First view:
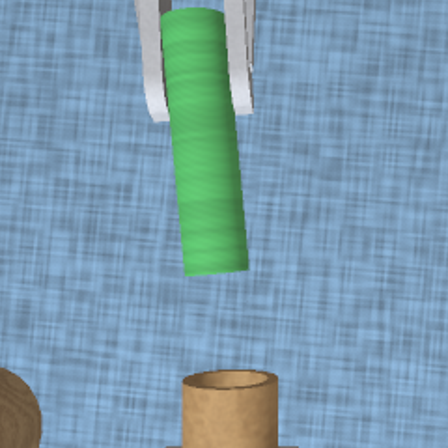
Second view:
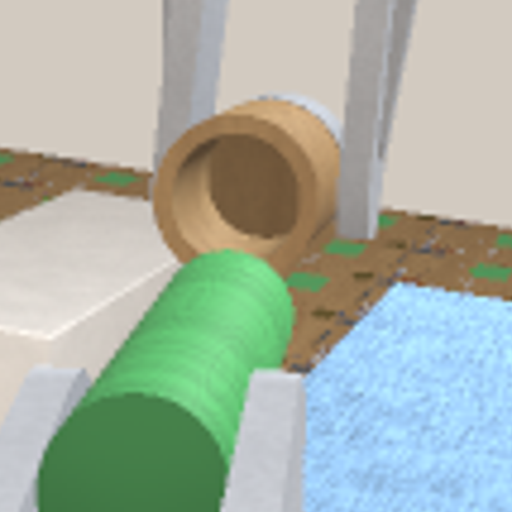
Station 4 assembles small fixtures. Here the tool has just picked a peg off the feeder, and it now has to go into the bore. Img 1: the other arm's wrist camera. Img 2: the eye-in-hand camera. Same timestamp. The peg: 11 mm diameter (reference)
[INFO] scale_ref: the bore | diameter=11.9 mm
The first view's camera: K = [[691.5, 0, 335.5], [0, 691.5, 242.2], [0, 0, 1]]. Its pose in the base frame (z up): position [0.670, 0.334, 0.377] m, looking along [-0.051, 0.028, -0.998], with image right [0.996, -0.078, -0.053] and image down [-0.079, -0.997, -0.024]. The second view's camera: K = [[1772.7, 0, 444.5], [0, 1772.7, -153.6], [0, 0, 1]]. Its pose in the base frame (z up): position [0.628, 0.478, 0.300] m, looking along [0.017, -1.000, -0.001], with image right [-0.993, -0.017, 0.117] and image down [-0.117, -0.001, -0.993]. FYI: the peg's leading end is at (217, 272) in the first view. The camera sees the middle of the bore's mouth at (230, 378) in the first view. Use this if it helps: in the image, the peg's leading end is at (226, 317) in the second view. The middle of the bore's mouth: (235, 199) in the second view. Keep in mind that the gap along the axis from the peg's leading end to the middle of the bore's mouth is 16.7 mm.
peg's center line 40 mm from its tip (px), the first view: (195, 38)
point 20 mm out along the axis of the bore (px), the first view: (230, 254)
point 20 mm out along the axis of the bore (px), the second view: (183, 235)
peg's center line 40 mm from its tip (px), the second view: (143, 471)
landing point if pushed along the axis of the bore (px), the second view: (265, 278)
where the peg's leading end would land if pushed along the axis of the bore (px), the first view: (217, 370)
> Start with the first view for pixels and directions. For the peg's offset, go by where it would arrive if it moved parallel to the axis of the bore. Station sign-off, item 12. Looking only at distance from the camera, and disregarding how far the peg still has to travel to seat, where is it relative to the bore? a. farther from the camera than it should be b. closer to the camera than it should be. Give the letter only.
a
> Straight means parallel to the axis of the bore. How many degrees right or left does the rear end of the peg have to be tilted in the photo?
5° right.
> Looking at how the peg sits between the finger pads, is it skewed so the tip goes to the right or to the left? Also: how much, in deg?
0 deg
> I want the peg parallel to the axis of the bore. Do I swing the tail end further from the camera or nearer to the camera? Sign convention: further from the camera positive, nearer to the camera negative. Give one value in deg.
-1
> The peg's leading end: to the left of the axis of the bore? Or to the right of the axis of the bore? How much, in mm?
left, 2.1 mm
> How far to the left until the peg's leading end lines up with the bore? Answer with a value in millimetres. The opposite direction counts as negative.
-2.1
